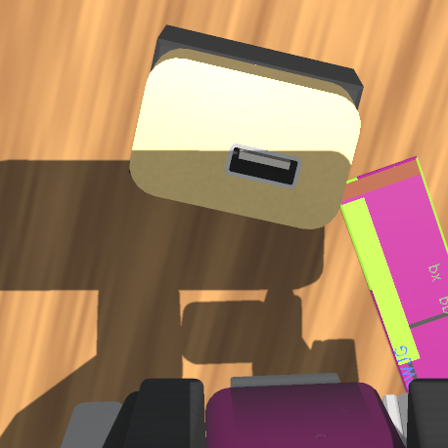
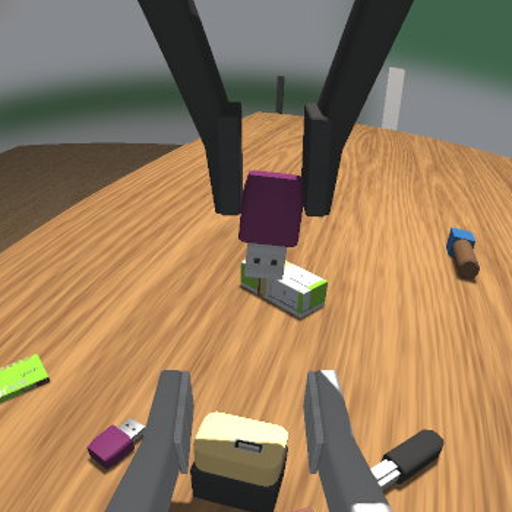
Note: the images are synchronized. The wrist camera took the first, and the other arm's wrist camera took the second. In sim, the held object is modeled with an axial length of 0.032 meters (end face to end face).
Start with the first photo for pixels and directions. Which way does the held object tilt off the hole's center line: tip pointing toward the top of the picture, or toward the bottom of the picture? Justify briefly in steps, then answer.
Tip at (284, 393)
10 mm back along its center line: (292, 425)
If it were straight, that would be at (286, 435)
The difference has a component of 9.4 px toward the top of the picture
At about 8.84 px/mm, that's 9.4 / 8.84 = 1.1 mm
Its rear end leans asin(1.1 / 10) = 6° that way, so its tip points toward the bottom of the picture
Final answer: Down

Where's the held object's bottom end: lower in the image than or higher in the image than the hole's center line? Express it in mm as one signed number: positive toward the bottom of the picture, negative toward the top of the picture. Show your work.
Tip at (284, 393), hole at (263, 166)
Gap along the axis ≈ 88.1 mm
Pushed straight in, it lands at (272, 191)
Its miss has a component of 25.3 px toward the bottom of the picture
Scale that way ≈ 5.18 px/mm
Offset = 25.3 / 5.18 = 4.9 mm
Final answer: 4.9

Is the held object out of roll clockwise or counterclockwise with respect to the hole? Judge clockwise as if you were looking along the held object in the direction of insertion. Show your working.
Across its tip, its midline runs from (230, 395) to (337, 391)
Matched to the hole, that would run from (231, 383) to (336, 403)
So it's rolled about 14° counterclockwise
Final answer: Counterclockwise
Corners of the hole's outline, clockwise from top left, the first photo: (234, 146), (298, 161), (292, 185), (228, 170)
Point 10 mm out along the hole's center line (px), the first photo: (263, 179)
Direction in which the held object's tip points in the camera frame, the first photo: [-0.10, -0.15, 0.98]
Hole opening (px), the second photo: (248, 446)
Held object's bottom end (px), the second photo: (263, 276)
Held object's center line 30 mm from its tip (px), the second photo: (274, 182)
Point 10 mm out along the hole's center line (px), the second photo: (249, 431)
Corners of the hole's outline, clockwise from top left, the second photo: (236, 439), (262, 445), (260, 453), (233, 446)
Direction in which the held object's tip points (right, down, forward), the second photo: [-0.10, 0.83, 0.56]
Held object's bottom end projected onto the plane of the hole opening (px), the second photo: (251, 454)

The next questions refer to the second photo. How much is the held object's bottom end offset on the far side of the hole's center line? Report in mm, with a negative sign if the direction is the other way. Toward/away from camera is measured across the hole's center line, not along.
-4.8

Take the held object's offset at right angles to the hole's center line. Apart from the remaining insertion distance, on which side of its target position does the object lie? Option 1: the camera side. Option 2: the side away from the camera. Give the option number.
1

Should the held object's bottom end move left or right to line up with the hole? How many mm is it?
Left, 1.7 mm

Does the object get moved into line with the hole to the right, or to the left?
left

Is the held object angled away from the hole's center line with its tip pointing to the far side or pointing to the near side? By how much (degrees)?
Near side, 6 degrees
